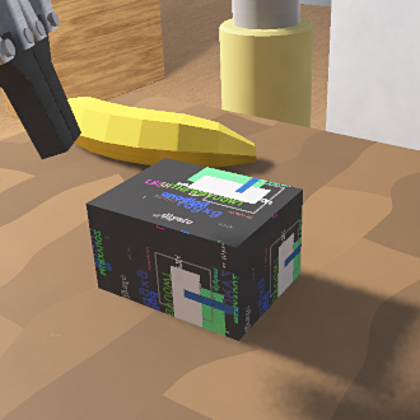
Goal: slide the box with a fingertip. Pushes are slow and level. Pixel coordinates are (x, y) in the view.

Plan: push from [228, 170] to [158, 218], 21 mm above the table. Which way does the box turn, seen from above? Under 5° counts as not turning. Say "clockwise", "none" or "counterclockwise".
counterclockwise
